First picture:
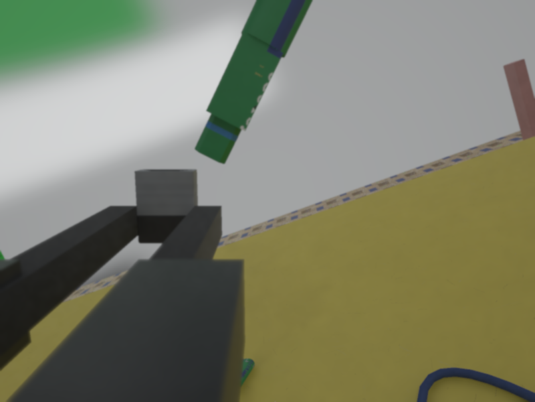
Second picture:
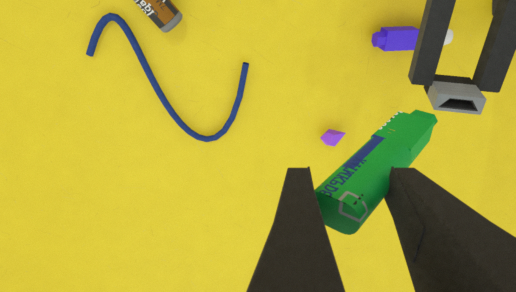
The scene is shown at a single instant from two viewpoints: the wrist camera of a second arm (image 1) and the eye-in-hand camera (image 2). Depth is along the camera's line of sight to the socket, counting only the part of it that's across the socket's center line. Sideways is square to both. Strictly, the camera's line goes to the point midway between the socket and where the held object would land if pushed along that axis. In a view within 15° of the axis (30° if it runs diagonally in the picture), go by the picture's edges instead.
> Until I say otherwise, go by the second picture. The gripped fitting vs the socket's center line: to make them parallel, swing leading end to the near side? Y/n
yes
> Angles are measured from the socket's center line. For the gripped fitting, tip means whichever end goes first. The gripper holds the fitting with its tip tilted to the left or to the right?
The tip is tilted to the right.
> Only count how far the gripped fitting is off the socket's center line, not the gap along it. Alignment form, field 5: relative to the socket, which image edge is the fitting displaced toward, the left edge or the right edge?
Left edge
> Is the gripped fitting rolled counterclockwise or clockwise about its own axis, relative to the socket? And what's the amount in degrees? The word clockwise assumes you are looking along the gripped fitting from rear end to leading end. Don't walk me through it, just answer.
2° counterclockwise
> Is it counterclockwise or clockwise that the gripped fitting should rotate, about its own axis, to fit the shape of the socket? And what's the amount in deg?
2° clockwise
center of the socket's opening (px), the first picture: (166, 170)
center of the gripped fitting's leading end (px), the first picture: (208, 157)
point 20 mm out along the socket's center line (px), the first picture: (164, 109)
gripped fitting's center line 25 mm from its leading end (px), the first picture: (240, 91)
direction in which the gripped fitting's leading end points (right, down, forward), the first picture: [-0.46, 0.88, 0.15]
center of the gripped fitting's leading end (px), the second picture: (424, 114)
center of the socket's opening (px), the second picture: (459, 104)
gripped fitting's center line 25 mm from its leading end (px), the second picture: (404, 135)
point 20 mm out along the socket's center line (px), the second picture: (472, 126)
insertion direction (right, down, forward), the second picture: [0.19, -0.52, 0.83]
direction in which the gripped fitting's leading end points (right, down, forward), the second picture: [0.61, -0.39, 0.69]
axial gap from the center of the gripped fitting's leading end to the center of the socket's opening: 4 mm
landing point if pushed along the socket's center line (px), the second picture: (422, 110)
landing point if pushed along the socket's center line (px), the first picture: (209, 169)
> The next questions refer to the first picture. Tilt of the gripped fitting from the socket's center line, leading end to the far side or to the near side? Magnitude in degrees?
7° to the far side
